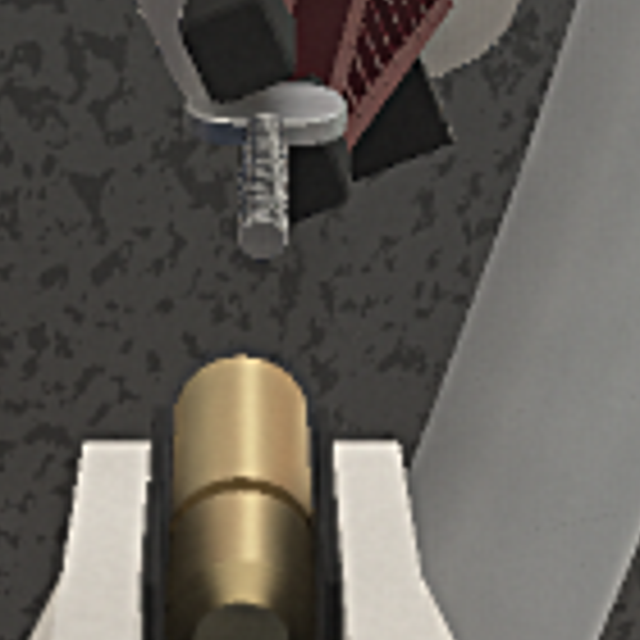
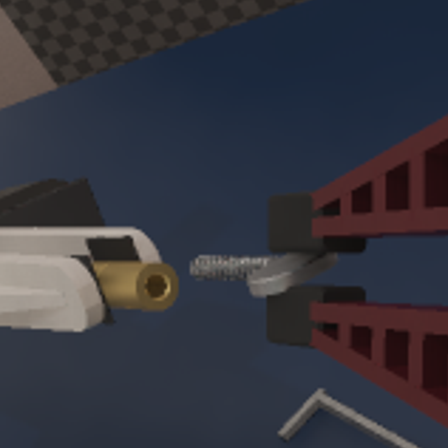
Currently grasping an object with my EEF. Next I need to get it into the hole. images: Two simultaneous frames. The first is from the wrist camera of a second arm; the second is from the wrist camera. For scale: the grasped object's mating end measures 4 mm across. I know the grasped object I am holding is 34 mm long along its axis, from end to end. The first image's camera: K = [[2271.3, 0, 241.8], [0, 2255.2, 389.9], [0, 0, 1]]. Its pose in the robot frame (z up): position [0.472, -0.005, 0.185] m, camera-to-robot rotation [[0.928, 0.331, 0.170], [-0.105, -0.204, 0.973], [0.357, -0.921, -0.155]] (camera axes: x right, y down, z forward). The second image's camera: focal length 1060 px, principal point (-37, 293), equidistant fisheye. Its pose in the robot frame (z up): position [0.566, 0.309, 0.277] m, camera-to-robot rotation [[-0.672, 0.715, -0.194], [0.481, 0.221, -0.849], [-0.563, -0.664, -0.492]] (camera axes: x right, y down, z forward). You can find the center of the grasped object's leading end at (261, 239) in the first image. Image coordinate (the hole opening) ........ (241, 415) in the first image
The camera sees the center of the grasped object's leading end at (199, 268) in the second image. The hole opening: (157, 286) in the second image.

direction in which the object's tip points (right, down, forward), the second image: [-0.28, -0.03, 0.96]
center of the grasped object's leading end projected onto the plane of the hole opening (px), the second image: (142, 267)
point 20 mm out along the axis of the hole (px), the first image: (241, 300)
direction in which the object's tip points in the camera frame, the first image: [-0.02, 0.46, -0.89]
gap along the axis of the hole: 22 mm
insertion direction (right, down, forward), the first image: [0.00, 0.45, -0.89]
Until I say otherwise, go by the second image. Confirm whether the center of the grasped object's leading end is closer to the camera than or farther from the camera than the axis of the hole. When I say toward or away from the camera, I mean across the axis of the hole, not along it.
closer
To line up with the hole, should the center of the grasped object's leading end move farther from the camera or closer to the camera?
farther
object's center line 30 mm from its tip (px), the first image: (265, 108)
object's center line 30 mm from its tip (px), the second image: (296, 268)
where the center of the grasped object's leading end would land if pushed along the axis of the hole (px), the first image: (264, 358)
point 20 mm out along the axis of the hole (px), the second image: (210, 288)
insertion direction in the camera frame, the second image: [-0.30, -0.03, 0.95]
